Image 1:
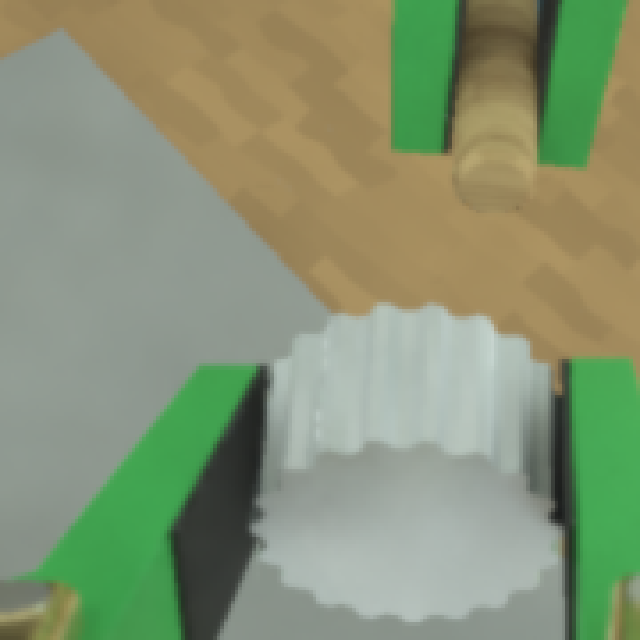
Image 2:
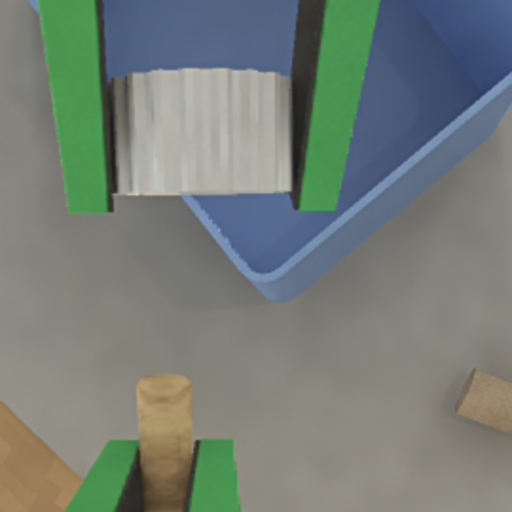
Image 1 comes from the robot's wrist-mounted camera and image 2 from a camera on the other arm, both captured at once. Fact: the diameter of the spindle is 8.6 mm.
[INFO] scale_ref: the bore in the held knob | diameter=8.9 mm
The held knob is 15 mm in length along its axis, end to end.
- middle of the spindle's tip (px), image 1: (494, 187)
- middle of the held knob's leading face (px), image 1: (414, 405)
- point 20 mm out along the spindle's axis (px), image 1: (492, 335)
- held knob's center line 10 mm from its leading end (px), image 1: (410, 493)
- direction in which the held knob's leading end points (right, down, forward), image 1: [0.01, -0.81, 0.59]
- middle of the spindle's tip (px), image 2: (163, 378)
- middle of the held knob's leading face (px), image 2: (203, 192)
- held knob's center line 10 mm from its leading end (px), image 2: (201, 119)
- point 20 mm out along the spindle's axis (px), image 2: (158, 244)
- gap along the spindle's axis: 27 mm
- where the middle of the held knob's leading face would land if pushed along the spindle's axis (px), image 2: (207, 374)
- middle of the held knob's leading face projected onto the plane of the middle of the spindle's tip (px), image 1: (425, 198)

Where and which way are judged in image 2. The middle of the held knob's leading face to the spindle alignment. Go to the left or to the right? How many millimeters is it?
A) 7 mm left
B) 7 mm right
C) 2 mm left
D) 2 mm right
A

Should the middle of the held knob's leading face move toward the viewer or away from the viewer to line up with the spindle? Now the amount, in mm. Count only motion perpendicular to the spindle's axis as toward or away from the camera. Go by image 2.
2 mm toward

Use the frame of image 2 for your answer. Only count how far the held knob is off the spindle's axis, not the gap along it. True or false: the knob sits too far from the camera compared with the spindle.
True

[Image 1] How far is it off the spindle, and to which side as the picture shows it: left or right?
7 mm to the left

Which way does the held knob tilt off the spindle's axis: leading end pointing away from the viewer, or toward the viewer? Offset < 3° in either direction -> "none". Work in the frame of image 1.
none
